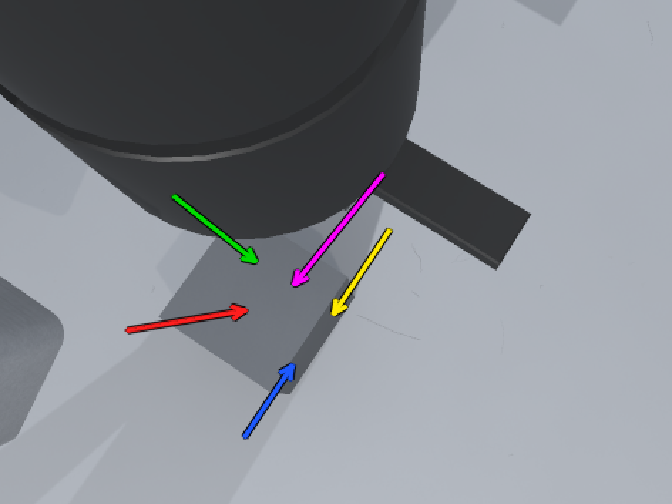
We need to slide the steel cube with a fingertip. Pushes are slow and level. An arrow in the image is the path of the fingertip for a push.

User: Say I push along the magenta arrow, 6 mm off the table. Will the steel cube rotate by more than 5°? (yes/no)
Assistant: no
